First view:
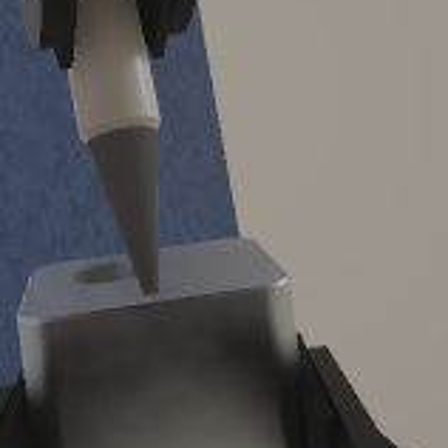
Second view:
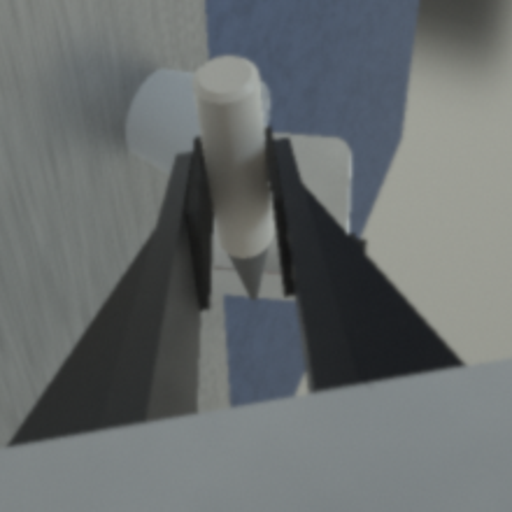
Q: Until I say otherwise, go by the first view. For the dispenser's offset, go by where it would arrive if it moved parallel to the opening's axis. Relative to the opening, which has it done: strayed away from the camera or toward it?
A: toward

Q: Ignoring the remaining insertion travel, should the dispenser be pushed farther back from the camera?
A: Yes.

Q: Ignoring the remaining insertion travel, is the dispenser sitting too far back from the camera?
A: No.

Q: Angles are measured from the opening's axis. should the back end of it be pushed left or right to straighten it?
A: right

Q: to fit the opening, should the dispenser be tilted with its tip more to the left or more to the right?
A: left

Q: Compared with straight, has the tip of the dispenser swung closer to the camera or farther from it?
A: closer

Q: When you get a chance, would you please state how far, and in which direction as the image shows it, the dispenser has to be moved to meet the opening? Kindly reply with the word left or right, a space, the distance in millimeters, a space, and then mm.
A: left 4.9 mm

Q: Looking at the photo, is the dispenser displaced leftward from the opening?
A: No

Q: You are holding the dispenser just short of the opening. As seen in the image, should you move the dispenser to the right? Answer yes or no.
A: No
